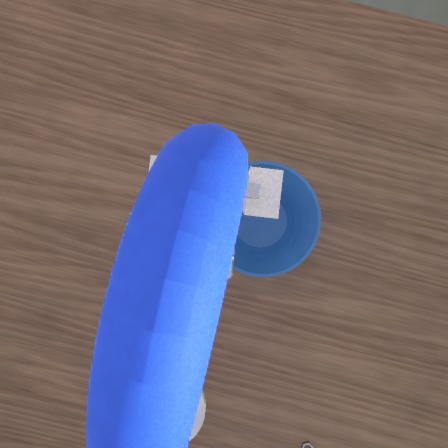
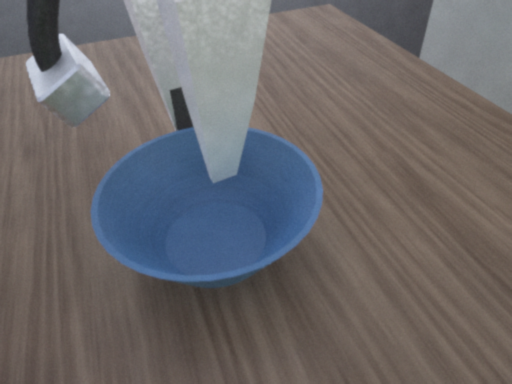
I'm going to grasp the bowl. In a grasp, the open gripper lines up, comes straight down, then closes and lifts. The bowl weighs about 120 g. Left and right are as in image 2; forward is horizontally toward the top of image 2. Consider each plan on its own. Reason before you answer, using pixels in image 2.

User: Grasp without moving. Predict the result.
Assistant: Open fingertips: (188, 133) and (221, 175)
Their height above the table: 3.1 cm
Way in: clear.
The fingers overlap it by 1.8 cm from their tips.
Width at the pads: 2.0 cm
Once gripped, the pads press on it about 20° from head-on.
Weight: about 120 g
Center of mass: (213, 219), 5.9 cm horizontally from the middle of where it's gripped
That's more twist than the pads can resist.
Answer: It swings in the fingers, since they grip too far from its center of mass.

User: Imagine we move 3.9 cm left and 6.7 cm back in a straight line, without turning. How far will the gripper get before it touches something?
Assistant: Path of the gripper's tip: (203, 152) to (129, 220)
Height above the table: 3.1 cm to 3.1 cm
After 3.9 cm, a finger hits the bowl at (158, 136).
Answer: About 3.9 cm
